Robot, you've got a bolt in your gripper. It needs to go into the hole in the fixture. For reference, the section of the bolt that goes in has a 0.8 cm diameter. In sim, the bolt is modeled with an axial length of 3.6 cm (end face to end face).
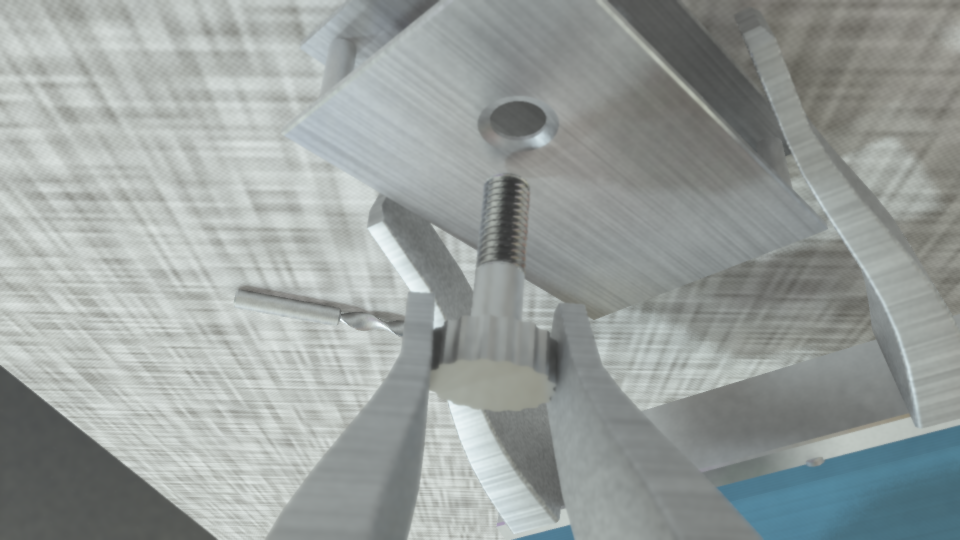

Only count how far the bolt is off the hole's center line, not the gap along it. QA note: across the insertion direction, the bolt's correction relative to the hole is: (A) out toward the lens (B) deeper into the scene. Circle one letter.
A

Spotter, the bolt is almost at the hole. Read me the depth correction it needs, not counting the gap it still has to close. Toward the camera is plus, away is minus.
+10.0 mm

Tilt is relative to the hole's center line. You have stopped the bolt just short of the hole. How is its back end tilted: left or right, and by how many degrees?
Left, 3°

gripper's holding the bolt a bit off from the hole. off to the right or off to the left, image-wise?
to the left
